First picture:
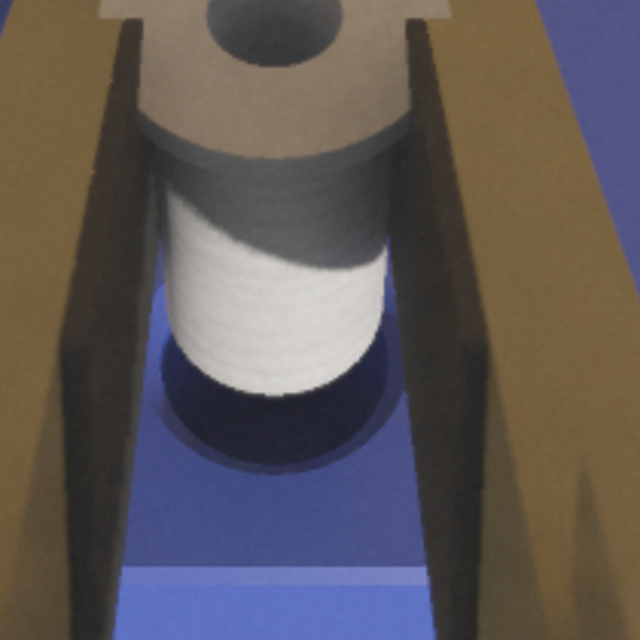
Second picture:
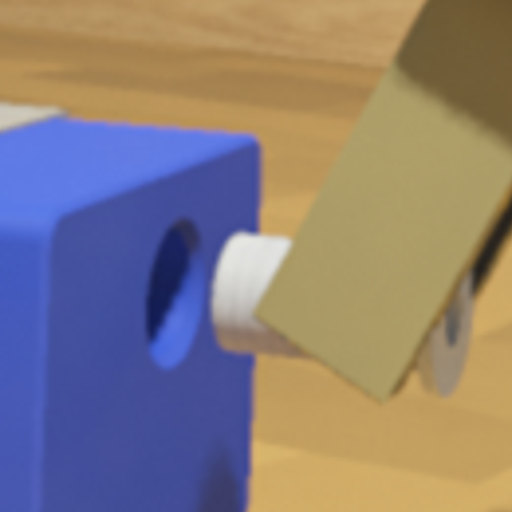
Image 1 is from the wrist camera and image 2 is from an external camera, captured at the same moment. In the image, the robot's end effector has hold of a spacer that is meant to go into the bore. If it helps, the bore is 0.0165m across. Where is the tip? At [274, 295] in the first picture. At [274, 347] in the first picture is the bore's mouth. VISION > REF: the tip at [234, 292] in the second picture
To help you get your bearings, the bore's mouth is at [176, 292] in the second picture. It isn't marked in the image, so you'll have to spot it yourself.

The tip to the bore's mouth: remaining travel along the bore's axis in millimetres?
8.2 mm

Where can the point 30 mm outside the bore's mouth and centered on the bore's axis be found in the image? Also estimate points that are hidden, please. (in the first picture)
[274, 89]

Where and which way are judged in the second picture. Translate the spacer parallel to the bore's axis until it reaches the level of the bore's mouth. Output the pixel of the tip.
[176, 286]

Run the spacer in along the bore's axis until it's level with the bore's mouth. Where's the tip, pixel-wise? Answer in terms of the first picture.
[274, 357]

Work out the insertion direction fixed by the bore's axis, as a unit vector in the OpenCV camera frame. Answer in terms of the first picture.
[0.00, 0.70, 0.72]

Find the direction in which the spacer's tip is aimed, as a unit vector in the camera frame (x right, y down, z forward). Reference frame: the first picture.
[0.00, 0.70, 0.72]

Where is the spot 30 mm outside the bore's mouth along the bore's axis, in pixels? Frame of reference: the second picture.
[394, 315]

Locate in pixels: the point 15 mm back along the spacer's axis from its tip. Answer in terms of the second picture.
[343, 304]

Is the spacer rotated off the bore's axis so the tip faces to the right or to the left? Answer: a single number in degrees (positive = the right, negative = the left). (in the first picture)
0

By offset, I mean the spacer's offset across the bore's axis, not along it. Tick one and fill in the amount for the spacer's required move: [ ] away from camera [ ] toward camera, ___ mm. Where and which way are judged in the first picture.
Away from camera, 0.8 mm
